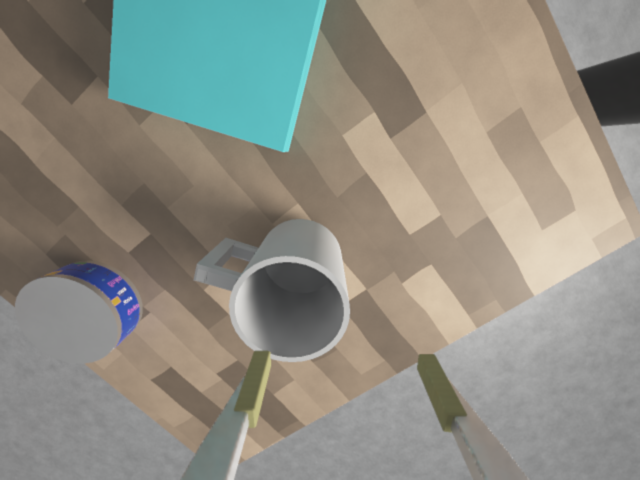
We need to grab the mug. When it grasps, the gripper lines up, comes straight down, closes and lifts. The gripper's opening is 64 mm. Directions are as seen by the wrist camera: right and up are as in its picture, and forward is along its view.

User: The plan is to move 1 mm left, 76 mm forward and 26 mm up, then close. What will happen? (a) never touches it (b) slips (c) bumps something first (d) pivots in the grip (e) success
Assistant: e

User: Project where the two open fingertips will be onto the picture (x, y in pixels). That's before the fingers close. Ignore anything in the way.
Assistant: (288, 276) and (378, 278)

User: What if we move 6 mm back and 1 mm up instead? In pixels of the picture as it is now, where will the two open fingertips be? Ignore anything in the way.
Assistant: (268, 361) and (422, 364)

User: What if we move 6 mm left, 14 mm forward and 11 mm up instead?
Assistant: (263, 323) and (395, 325)
